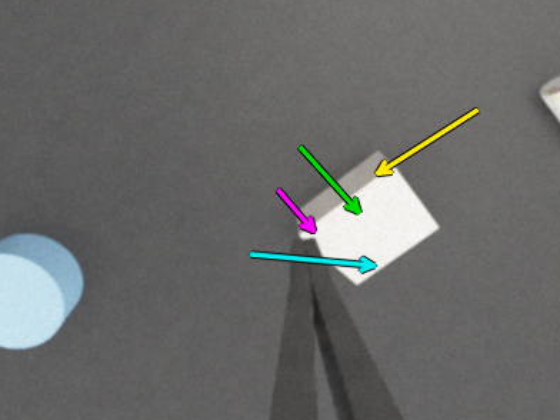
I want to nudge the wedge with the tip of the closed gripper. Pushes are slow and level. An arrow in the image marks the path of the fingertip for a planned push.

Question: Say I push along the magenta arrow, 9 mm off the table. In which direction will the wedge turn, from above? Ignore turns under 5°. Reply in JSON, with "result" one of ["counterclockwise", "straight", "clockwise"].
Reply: {"result": "counterclockwise"}
